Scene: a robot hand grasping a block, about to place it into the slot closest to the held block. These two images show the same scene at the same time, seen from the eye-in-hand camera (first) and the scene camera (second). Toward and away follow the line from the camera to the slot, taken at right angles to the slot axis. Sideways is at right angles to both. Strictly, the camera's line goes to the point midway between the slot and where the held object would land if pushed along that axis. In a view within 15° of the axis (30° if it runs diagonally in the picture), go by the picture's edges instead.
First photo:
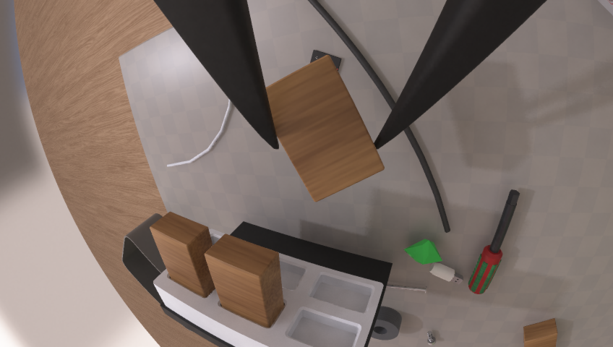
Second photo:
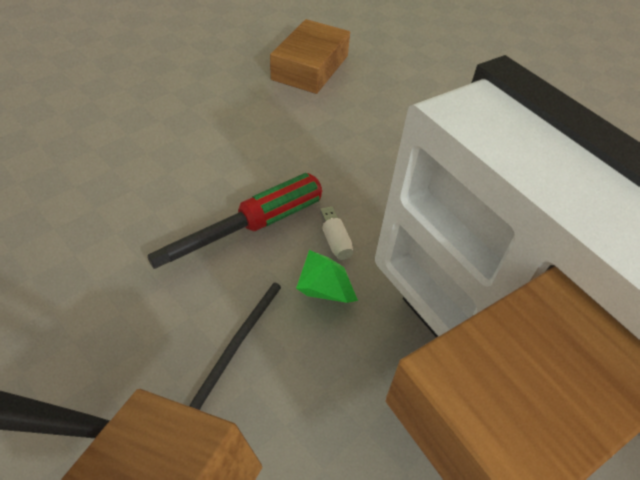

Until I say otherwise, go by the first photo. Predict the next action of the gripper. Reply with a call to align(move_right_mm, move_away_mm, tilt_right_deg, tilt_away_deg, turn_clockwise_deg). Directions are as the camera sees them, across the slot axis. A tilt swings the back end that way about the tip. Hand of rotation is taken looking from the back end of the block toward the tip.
align(4.2, -2.9, 29, -5, 24)

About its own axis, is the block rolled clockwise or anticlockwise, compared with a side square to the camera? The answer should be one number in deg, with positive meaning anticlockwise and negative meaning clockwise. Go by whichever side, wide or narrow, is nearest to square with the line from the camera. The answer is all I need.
-4.0

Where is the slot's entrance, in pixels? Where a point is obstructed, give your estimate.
[341, 291]

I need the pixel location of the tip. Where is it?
[347, 179]

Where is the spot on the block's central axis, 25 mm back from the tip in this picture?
[328, 141]

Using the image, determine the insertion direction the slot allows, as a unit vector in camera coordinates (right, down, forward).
[0.00, 0.88, 0.47]

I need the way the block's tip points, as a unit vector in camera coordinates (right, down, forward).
[0.47, 0.84, 0.27]

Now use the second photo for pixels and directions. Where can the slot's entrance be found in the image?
[426, 283]

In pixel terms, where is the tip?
[199, 425]

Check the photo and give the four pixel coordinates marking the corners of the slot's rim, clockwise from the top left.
[396, 224], [474, 306], [455, 342], [386, 264]

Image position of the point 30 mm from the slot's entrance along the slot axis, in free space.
[365, 316]

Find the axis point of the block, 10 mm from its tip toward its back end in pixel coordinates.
[179, 452]

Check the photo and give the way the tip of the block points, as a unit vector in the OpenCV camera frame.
[0.46, -0.63, 0.63]

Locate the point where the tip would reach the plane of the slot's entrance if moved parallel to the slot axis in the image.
[432, 294]

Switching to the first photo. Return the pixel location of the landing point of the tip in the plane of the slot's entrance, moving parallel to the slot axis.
[337, 288]
